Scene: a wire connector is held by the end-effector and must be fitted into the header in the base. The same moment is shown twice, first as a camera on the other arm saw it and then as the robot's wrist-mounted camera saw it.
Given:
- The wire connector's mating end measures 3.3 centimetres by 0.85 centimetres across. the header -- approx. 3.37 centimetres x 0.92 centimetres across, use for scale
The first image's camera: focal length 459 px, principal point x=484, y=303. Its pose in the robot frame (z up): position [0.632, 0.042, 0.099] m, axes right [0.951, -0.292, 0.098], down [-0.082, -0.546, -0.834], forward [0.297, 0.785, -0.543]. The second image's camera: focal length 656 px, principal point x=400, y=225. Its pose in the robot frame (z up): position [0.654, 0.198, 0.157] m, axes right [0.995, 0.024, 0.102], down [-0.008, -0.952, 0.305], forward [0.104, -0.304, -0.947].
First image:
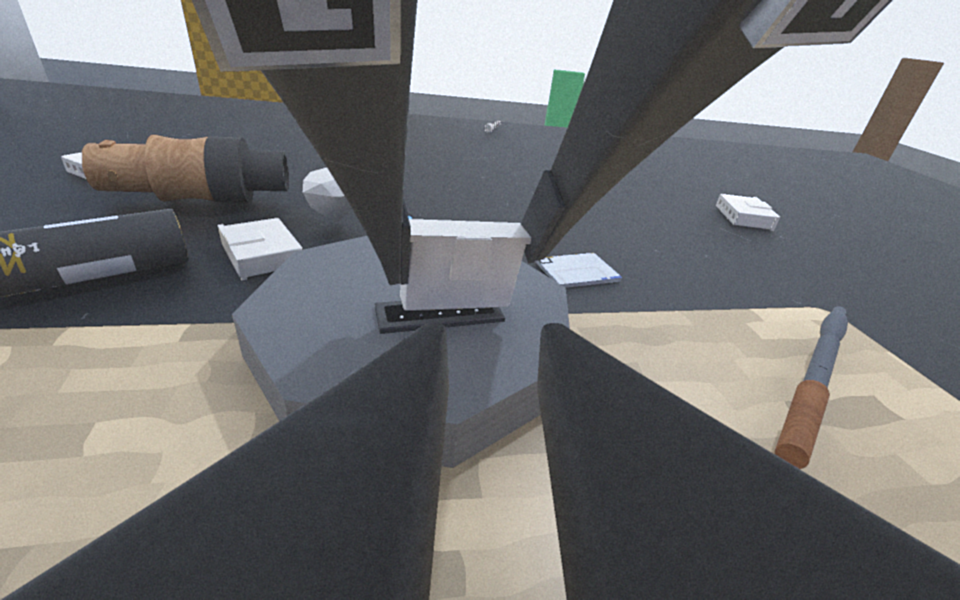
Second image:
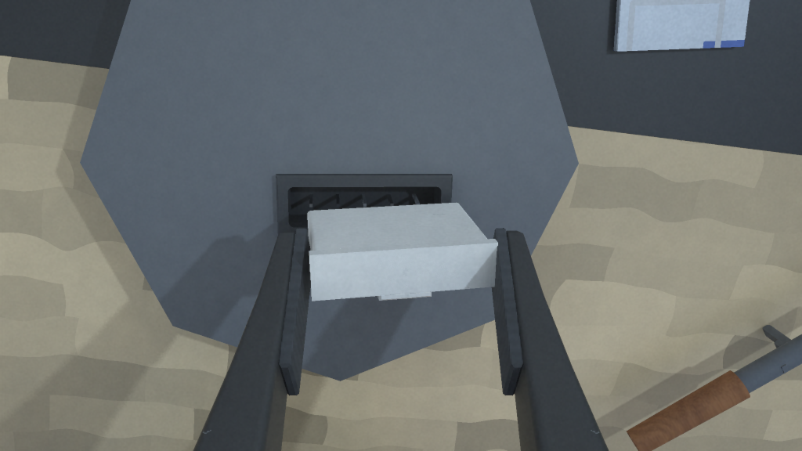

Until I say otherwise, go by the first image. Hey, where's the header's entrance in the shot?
x=440, y=309

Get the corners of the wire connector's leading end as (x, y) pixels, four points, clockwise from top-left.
x=399, y=293, x=500, y=291, x=509, y=307, x=404, y=311

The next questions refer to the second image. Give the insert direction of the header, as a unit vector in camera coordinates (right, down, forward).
[-0.10, -0.31, 0.95]

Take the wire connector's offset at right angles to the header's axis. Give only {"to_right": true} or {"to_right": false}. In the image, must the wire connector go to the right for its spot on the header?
{"to_right": false}

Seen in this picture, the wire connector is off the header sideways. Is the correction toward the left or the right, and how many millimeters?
Toward the left, 3.3 mm

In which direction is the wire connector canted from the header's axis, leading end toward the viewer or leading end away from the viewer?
Toward

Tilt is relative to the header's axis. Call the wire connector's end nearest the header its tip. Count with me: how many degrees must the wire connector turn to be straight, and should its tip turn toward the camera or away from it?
4 degrees, away from the camera.

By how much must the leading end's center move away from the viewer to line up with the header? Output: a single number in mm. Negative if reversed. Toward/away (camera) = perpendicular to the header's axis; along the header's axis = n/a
-3.4

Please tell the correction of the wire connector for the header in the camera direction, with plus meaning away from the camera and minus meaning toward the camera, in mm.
-3.4 mm

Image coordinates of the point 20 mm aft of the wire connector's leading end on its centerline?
x=401, y=261

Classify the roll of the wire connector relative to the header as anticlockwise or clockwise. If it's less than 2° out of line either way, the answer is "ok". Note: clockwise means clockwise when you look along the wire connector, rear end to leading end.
ok

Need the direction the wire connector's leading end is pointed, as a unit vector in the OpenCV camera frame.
[-0.18, -0.35, 0.92]

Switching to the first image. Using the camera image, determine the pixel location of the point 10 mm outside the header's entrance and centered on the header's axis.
x=441, y=281

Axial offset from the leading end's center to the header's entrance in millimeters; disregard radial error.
4.6 mm

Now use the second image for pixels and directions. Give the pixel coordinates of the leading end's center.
x=384, y=224

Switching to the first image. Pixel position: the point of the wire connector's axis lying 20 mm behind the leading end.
x=466, y=242

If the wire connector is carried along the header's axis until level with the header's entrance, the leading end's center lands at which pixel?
x=454, y=313

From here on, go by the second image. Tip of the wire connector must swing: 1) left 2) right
2

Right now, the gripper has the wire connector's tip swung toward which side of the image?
Left

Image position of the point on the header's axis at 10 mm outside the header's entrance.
x=367, y=220

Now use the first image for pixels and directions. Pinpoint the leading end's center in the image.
x=455, y=300

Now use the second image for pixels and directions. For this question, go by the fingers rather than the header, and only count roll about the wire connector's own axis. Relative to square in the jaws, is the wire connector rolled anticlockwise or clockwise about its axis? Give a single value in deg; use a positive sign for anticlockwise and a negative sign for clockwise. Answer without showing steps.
0

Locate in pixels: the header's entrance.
x=365, y=207

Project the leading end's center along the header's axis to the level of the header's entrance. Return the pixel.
x=383, y=218

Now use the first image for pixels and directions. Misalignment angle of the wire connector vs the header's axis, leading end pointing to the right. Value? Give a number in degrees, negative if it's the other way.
-5

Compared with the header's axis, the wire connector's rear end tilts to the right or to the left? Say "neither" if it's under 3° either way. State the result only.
Right
